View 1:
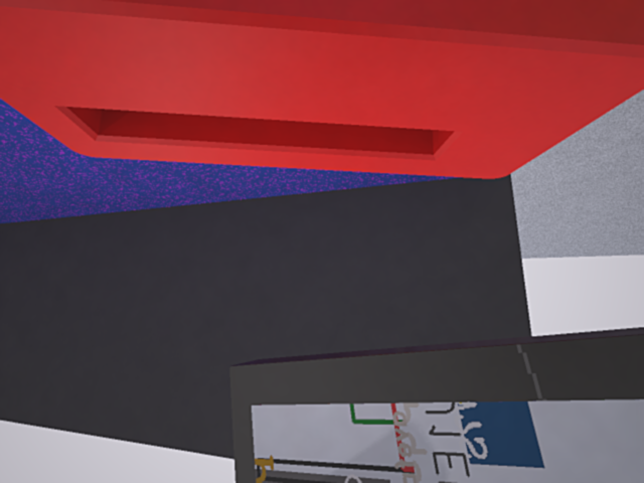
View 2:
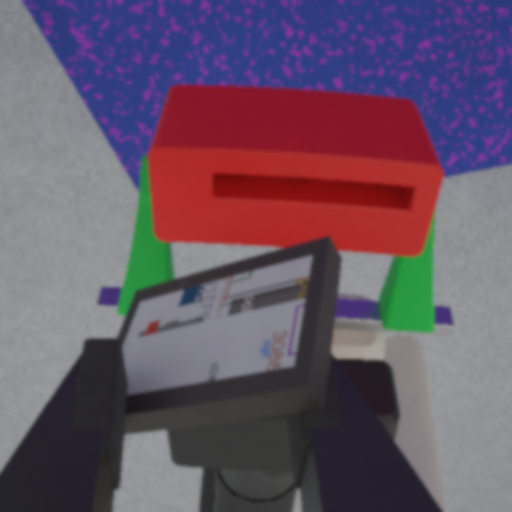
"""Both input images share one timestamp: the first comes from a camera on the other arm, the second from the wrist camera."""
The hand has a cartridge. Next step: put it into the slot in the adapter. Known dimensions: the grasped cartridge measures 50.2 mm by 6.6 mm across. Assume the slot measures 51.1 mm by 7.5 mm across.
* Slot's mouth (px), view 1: (269, 136)
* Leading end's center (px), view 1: (419, 348)
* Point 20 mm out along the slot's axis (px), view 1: (260, 277)
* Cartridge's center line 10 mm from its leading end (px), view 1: (437, 445)
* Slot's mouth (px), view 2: (313, 192)
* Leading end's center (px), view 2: (231, 274)
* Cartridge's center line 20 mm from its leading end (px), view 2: (211, 343)
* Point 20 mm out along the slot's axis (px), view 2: (317, 241)
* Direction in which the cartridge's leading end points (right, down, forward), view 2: [0.22, -0.78, 0.58]
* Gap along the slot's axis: 27.9 mm
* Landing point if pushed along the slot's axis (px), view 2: (237, 202)
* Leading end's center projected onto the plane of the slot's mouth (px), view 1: (411, 128)
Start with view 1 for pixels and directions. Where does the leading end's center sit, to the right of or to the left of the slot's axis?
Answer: Right
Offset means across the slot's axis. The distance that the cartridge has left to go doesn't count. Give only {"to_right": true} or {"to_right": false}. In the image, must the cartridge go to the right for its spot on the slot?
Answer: {"to_right": false}
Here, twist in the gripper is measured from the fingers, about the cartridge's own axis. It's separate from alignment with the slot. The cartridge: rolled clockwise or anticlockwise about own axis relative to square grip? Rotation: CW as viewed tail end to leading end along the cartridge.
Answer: Anticlockwise
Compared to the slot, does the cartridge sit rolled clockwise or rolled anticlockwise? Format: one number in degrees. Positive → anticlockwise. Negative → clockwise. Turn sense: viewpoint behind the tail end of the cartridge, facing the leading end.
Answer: 31
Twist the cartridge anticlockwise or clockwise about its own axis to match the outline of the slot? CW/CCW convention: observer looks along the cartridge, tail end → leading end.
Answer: Clockwise
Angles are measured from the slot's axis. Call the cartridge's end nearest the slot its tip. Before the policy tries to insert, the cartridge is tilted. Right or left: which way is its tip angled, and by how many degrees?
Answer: Left, 8 degrees
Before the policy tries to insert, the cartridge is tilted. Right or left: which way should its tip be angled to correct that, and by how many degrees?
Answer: Right, 8 degrees
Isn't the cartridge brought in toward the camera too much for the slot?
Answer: Yes
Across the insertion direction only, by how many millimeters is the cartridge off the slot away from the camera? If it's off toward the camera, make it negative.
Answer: -2.1 mm
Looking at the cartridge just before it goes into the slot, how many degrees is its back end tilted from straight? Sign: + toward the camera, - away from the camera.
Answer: +2°
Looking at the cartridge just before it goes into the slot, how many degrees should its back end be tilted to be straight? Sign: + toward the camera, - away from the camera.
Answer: -2°
